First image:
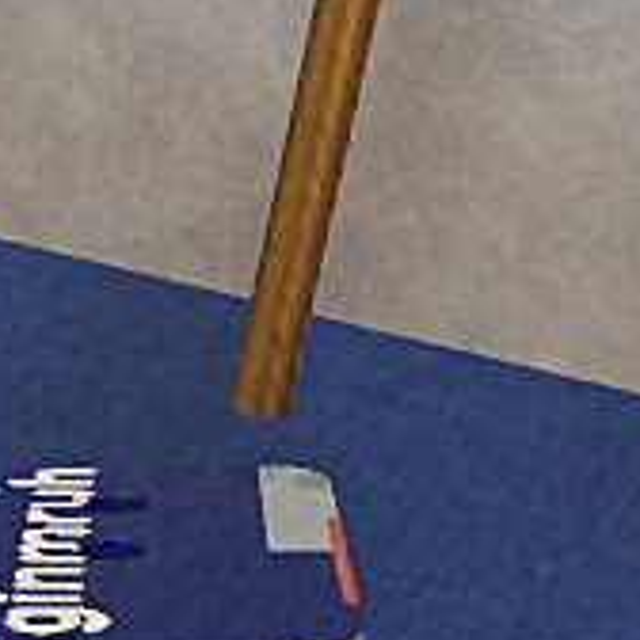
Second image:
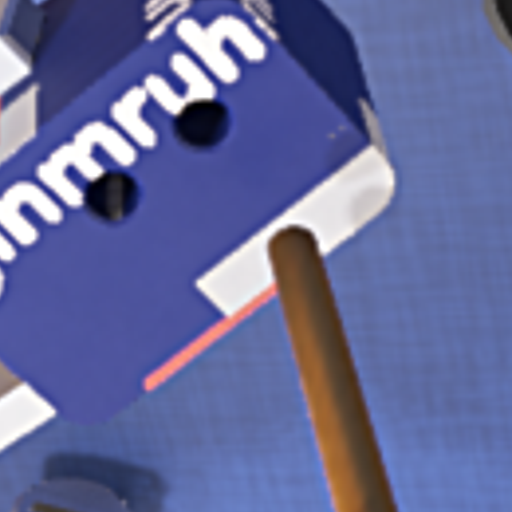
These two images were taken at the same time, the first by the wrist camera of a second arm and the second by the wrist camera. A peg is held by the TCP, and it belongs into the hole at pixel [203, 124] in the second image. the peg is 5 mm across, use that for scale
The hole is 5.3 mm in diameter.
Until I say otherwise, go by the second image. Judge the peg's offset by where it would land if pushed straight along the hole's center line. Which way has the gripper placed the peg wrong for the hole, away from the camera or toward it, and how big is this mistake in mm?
Away from the camera, 10.0 mm.
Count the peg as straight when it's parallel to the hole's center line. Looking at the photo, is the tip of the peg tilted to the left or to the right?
To the left.
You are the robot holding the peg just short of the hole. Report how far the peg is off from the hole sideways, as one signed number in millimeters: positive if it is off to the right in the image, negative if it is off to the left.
+6.5 mm
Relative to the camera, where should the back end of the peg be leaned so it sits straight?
Toward the camera
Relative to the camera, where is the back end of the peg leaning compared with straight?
Away from the camera
